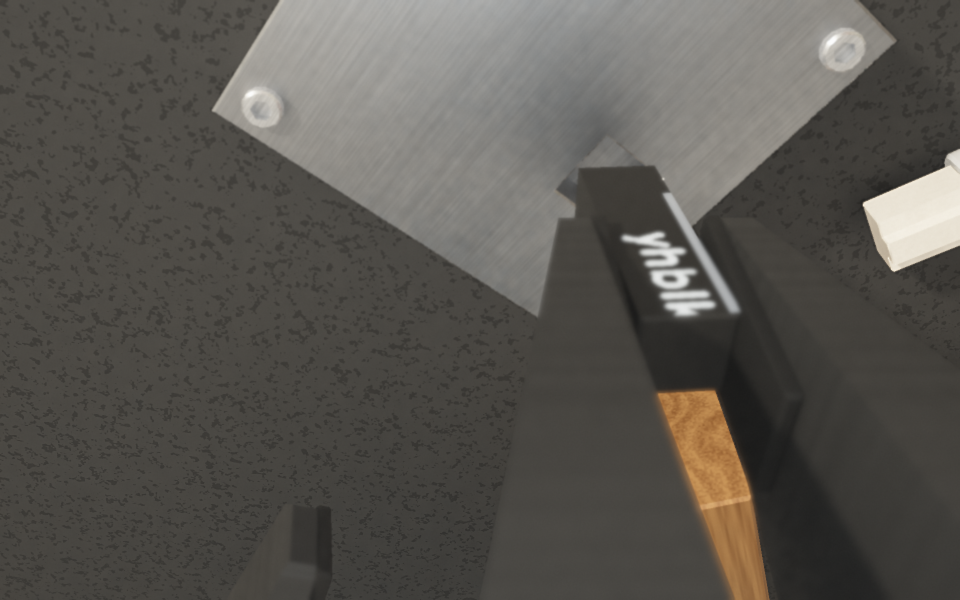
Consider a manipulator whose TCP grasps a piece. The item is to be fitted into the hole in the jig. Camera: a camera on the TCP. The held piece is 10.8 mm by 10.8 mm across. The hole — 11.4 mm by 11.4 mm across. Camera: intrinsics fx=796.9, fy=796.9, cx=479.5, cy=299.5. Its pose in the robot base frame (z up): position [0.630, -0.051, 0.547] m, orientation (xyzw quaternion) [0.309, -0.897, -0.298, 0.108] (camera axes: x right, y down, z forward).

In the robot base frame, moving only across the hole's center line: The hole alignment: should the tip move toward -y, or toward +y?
+y
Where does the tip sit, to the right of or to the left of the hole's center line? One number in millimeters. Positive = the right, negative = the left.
0
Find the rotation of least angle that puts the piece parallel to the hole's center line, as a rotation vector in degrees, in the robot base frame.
[-4, 2, 0]
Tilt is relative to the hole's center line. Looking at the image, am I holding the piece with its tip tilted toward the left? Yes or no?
Yes
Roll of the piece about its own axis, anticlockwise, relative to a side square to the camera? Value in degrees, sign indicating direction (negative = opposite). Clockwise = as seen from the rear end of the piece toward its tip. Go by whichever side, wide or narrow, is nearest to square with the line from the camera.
-27
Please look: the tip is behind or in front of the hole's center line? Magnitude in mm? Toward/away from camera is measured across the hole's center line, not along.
1 mm in front
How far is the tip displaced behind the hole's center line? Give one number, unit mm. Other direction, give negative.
-1
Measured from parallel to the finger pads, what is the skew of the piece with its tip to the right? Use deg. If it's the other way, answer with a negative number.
-4
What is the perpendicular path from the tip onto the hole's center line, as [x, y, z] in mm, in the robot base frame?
[-1.2, 0.7, 0.0]
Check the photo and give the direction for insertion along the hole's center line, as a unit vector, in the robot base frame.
[0.00, 0.00, -1.00]
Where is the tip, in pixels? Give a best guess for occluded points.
(612, 199)
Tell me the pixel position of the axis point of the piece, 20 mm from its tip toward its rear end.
(646, 275)
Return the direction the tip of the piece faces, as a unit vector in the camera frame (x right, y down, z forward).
[-0.08, -0.57, 0.82]
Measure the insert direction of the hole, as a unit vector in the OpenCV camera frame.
[-0.01, -0.60, 0.80]
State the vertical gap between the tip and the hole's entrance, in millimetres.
7
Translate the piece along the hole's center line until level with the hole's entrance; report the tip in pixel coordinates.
(605, 177)
